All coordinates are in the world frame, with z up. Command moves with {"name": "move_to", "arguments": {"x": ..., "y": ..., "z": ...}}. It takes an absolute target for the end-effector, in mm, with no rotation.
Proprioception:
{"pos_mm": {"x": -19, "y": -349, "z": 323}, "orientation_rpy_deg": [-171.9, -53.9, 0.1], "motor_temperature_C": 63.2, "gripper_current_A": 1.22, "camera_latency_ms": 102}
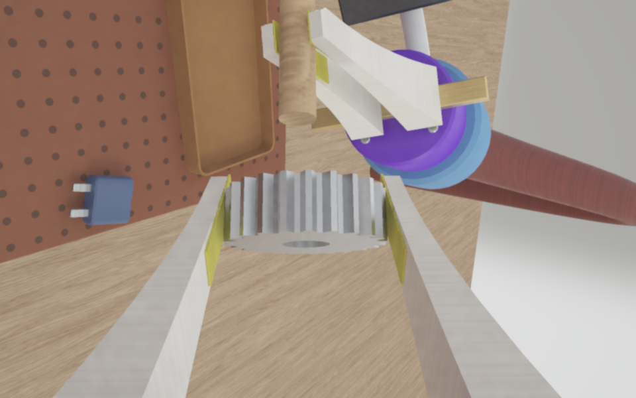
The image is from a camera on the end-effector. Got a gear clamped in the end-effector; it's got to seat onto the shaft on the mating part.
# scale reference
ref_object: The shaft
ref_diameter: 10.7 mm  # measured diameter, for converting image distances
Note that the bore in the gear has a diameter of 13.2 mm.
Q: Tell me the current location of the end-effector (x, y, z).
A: {"x": -19, "y": -349, "z": 323}

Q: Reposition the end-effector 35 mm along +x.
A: {"name": "move_to", "arguments": {"x": 16, "y": -349, "z": 323}}
